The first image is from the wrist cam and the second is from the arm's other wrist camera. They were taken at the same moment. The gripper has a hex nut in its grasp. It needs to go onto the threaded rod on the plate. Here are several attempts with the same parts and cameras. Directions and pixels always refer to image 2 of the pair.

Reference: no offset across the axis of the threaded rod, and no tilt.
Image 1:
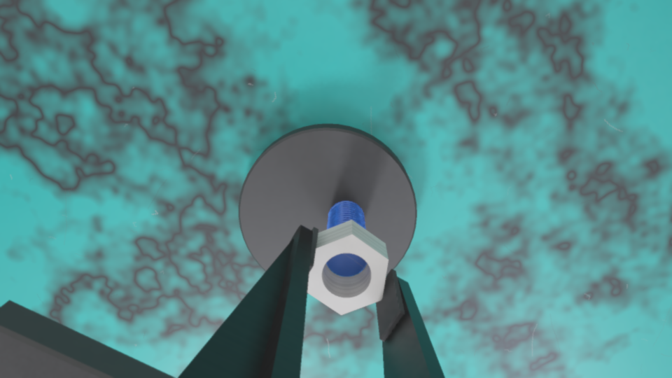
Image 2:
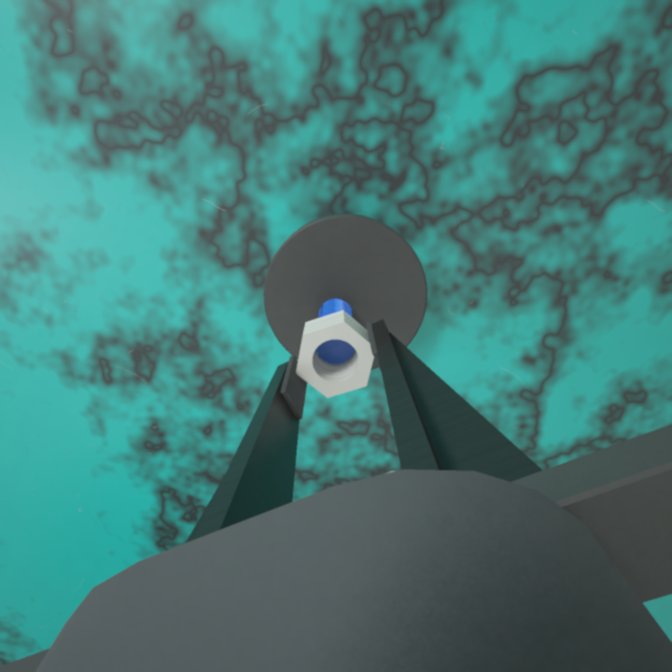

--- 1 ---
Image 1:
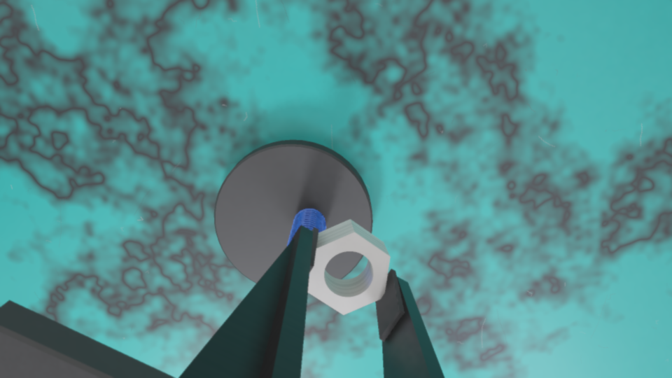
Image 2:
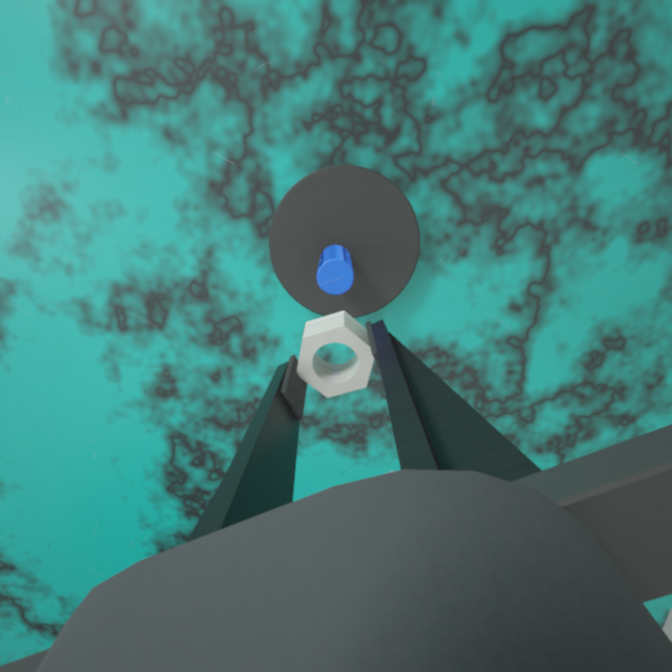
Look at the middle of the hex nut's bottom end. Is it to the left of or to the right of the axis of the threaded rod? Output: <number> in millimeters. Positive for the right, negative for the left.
0
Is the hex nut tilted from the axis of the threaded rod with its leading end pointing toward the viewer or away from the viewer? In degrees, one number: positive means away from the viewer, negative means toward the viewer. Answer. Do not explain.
-5
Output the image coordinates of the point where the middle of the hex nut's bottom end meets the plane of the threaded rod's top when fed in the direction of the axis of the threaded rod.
(336,324)
